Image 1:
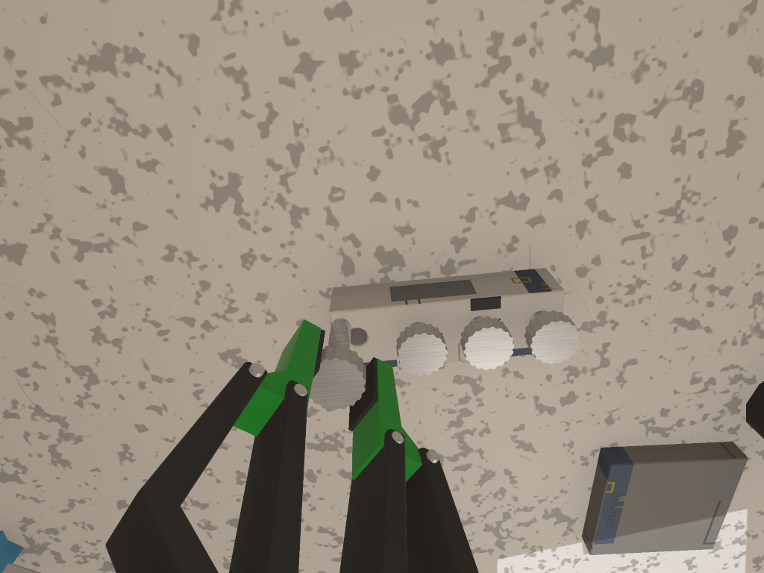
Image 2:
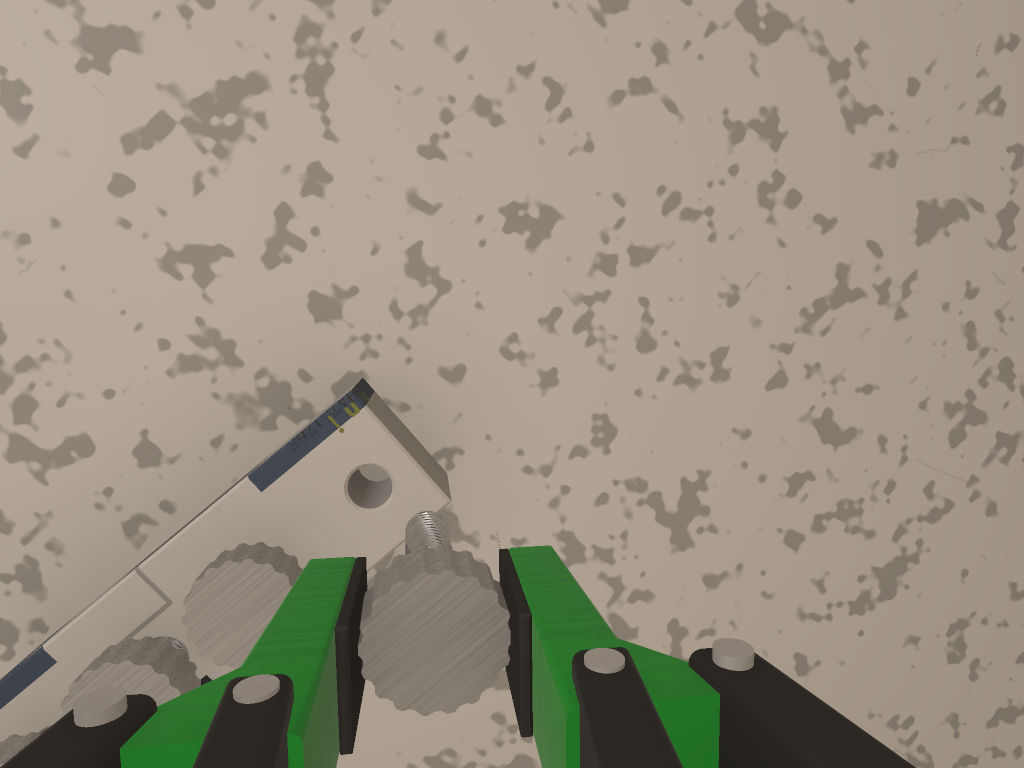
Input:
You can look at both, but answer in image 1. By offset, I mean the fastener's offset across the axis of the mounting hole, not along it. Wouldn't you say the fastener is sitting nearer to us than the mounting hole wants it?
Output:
Yes

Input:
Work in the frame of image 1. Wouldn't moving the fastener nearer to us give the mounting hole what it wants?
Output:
No

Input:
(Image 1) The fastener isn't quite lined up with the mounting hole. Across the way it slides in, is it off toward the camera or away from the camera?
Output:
toward

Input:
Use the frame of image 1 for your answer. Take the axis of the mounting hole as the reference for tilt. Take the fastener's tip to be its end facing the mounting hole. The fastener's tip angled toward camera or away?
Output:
away

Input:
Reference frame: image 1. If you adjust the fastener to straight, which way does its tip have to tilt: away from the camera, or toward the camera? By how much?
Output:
Toward the camera, 2 degrees

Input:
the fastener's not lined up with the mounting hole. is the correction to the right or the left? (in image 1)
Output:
to the right
